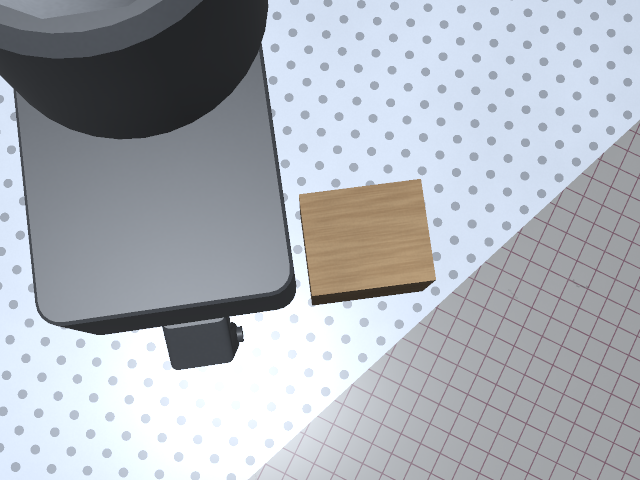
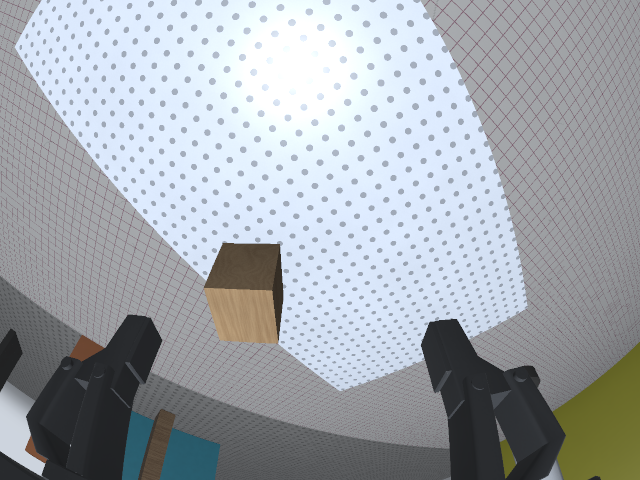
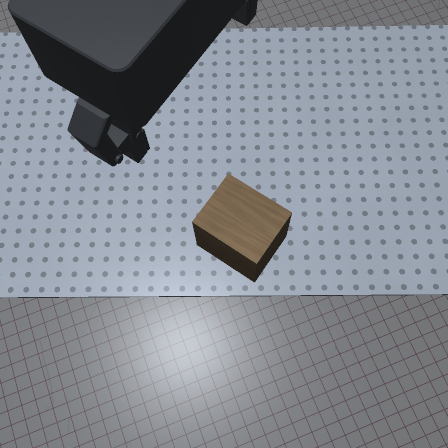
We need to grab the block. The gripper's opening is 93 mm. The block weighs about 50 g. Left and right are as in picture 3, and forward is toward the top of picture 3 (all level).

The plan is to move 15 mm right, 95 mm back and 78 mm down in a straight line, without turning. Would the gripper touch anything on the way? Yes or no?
Yes
